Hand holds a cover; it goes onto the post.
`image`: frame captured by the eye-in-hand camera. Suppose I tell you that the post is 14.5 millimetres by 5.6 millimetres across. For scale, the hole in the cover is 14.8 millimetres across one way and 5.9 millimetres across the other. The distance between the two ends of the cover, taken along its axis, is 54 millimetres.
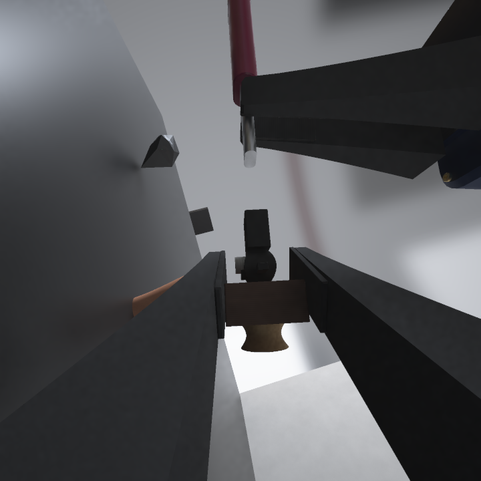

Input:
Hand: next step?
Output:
It's lined up and straight, so guide it straight on.
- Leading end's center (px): (254, 217)
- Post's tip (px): (250, 159)
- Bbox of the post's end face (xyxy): [244, 150, 256, 167]
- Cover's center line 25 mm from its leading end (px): (258, 272)
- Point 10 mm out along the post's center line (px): (251, 178)
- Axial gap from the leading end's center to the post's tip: 29.6 mm
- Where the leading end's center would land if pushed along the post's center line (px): (250, 159)
